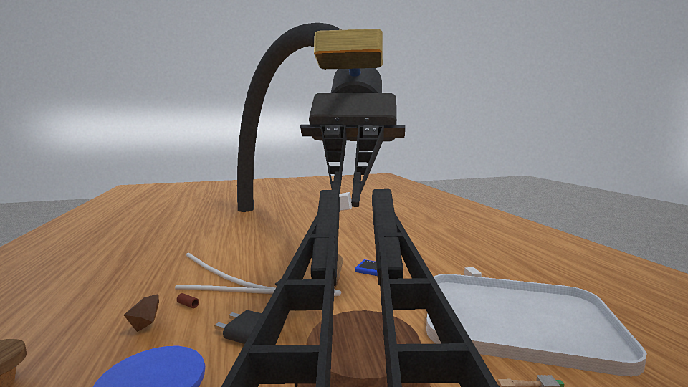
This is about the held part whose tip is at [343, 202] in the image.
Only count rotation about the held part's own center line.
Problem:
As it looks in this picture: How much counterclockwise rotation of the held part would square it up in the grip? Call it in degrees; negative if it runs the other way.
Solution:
-11.7
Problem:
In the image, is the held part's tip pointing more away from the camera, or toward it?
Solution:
toward
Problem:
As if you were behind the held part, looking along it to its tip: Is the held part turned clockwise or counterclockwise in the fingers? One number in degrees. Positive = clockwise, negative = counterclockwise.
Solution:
11.7
